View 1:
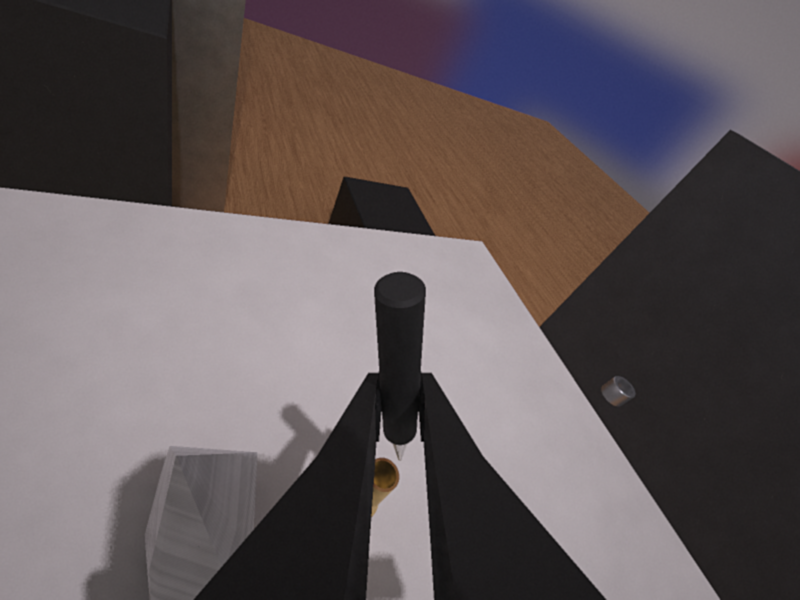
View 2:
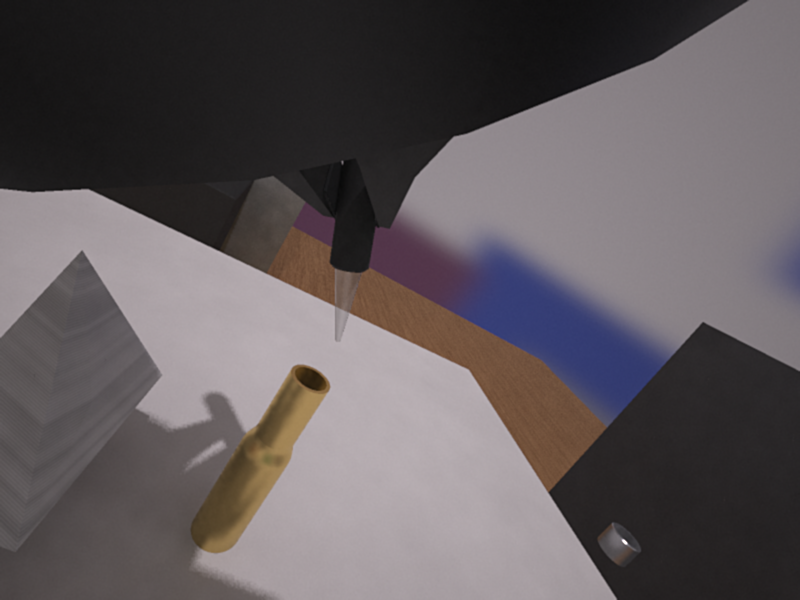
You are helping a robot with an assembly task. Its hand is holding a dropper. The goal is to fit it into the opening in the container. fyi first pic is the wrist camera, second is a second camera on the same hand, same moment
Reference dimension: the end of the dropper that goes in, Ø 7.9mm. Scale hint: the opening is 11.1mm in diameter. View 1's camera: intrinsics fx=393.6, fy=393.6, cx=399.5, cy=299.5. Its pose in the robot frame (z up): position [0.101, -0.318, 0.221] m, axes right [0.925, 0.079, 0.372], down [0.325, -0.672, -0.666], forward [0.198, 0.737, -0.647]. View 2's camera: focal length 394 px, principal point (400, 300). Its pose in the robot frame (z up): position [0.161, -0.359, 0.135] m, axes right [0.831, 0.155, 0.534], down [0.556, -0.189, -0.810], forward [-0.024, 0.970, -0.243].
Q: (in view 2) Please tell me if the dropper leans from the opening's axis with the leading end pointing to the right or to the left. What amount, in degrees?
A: right, 22°
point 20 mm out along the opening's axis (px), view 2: (342, 328)
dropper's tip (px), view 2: (337, 341)
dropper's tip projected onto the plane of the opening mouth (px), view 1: (385, 474)
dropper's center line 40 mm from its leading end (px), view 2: (357, 208)
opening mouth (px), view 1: (383, 474)
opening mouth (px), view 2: (311, 378)
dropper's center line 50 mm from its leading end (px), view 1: (400, 385)

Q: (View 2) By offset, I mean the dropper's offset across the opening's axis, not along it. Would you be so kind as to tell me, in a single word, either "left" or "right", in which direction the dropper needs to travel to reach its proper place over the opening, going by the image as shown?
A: left

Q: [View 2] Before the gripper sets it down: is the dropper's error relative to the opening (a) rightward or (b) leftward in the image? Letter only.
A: a
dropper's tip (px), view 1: (400, 458)
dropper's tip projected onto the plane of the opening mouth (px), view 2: (313, 379)
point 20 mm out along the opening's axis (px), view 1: (402, 453)
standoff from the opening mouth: 15.5 mm
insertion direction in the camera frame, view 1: [-0.37, 0.67, 0.65]

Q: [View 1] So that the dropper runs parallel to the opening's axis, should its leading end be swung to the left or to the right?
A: left

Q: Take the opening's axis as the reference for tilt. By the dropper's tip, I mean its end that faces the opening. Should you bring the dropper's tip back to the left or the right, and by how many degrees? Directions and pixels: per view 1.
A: The left, 22°
